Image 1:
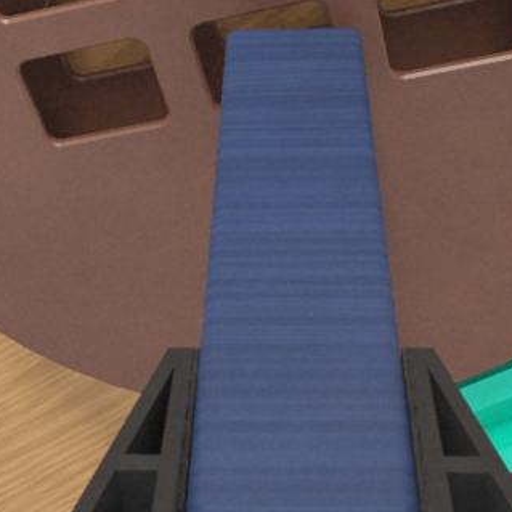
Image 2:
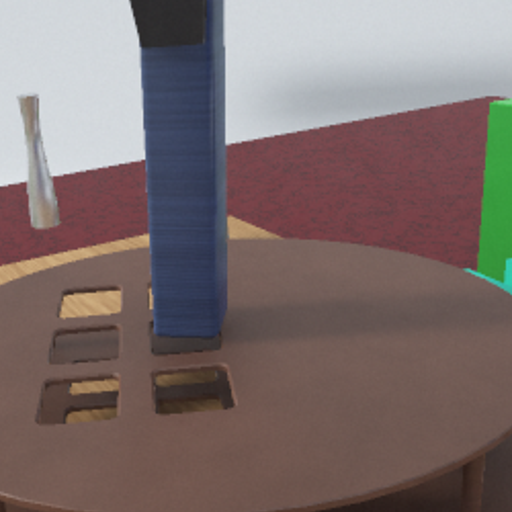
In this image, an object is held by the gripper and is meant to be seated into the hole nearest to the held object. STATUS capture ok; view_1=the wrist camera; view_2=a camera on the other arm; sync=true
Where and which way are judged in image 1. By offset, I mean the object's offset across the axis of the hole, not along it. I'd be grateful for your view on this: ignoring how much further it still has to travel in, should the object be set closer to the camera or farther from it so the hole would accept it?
closer
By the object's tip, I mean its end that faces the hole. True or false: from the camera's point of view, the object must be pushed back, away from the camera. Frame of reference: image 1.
False
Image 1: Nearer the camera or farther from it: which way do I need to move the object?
Nearer the camera.
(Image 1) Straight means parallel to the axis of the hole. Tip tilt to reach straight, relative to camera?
2° away from the camera.
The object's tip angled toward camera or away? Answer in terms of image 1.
toward
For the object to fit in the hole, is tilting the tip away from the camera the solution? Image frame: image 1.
Yes
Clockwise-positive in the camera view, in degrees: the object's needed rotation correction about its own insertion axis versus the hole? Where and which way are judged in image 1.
-12°
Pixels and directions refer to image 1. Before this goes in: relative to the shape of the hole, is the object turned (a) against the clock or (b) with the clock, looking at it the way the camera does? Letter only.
b
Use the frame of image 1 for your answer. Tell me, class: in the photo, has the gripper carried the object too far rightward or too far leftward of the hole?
It has carried it too far rightward.
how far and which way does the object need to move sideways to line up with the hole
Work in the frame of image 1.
5.5 mm left
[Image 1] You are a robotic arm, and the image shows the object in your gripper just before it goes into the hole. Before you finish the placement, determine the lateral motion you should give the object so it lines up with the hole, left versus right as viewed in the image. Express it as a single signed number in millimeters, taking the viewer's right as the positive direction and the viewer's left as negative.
-5.5 mm
